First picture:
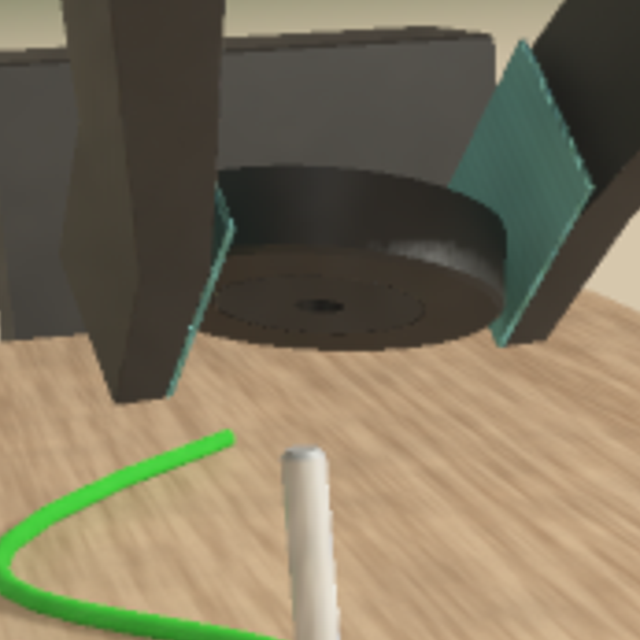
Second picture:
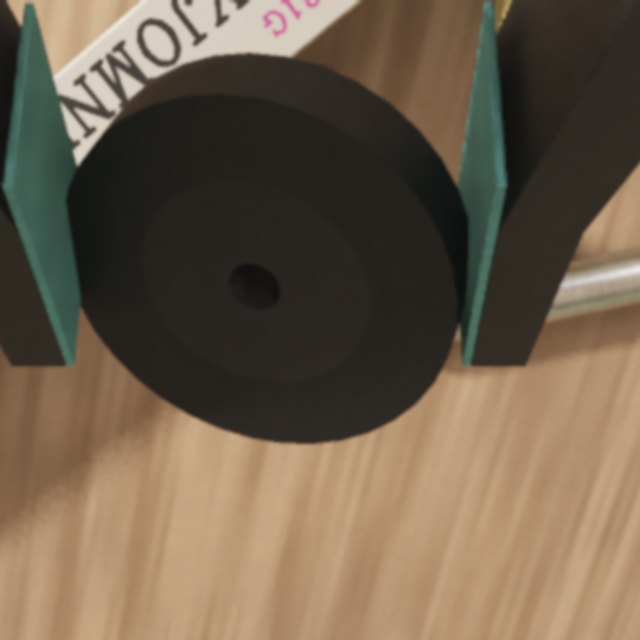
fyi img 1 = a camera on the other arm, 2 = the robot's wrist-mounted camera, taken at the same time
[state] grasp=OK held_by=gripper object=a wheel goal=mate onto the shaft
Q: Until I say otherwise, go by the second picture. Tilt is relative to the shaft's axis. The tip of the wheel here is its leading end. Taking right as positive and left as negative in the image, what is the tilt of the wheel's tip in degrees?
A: 15.2°
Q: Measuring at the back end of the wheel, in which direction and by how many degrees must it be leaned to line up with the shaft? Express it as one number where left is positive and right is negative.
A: -15.2°
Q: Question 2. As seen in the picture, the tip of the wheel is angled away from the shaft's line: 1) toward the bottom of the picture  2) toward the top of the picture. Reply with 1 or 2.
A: 2
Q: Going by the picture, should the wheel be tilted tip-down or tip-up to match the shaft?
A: tip-down
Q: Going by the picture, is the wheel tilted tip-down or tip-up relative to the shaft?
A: tip-up
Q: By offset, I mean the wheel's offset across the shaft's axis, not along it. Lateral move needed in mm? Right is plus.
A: 4 mm
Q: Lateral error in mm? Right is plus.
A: -4 mm
